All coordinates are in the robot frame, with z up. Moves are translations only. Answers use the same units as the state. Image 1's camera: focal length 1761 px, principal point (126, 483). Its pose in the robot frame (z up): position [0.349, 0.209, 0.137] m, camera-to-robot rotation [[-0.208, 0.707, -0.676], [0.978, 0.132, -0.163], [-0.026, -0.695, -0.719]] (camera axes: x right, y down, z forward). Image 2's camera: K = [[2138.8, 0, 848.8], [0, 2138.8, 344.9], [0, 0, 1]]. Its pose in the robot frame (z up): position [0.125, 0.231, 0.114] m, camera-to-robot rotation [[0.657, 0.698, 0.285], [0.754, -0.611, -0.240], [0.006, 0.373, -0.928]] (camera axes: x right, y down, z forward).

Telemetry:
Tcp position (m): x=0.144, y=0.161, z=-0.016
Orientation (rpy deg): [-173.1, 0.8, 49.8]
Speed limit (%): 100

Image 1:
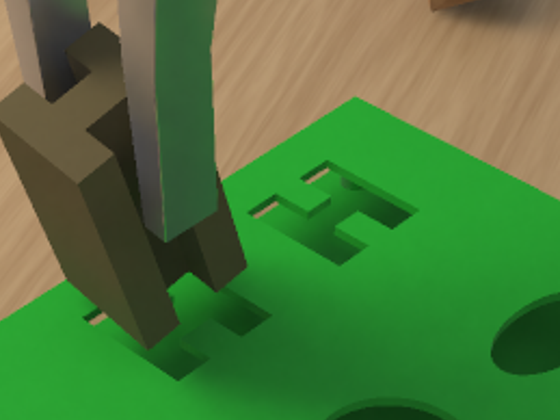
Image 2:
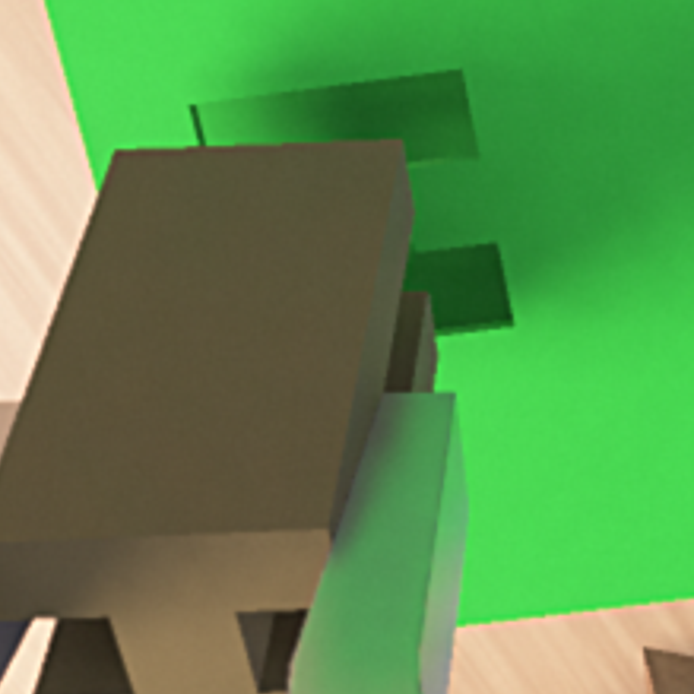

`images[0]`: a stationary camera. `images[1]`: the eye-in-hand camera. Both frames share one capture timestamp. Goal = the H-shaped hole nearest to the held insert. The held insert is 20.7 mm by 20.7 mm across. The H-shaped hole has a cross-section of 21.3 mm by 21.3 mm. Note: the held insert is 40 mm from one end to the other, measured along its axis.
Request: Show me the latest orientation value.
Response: [-173.1, 0.8, 49.8]
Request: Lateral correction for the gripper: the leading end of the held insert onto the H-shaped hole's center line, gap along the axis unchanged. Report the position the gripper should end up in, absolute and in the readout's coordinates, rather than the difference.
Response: x=0.146, y=0.165, z=-0.016
